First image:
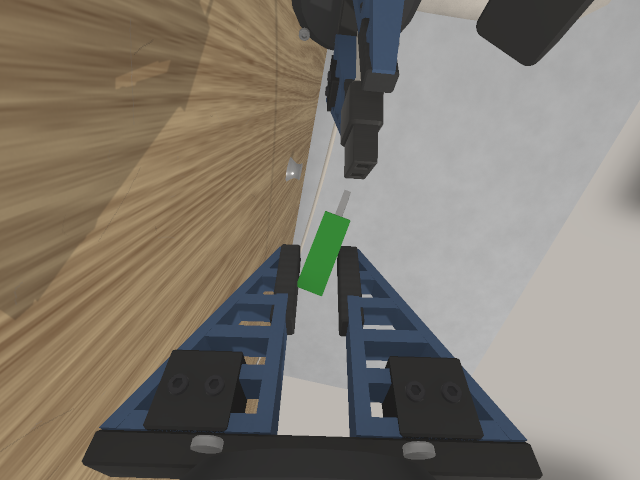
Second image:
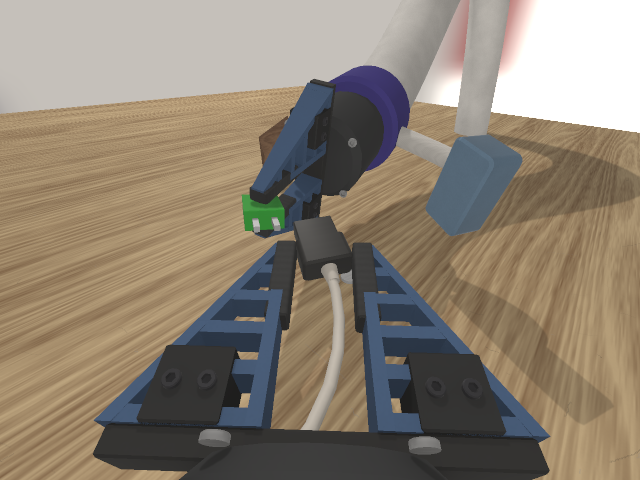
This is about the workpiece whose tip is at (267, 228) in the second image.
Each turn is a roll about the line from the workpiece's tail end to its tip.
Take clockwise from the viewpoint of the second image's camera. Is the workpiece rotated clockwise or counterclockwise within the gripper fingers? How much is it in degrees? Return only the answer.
clockwise, 1 deg

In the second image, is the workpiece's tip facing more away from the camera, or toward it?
toward
